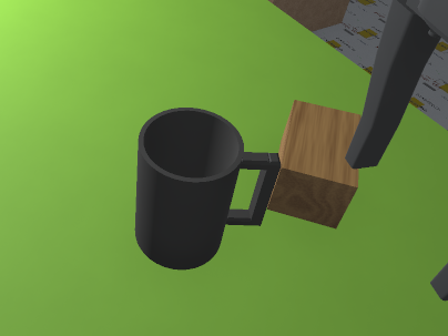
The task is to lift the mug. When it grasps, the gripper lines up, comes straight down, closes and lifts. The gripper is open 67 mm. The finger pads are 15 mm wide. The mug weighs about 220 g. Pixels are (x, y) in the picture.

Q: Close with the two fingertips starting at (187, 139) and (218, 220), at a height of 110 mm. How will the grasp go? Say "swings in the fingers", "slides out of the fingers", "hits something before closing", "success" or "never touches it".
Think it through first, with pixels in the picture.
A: Way in: clear.
Between the pads: nothing. They close 5 mm short of it.
Answer: never touches it
